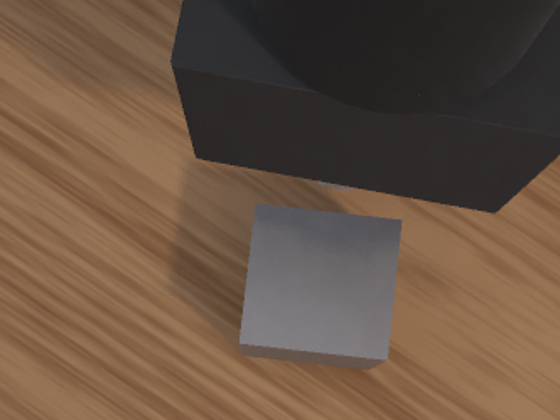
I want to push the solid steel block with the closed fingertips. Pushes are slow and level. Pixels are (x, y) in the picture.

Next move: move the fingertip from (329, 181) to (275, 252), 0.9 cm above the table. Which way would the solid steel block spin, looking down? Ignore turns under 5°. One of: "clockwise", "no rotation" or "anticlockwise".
anticlockwise
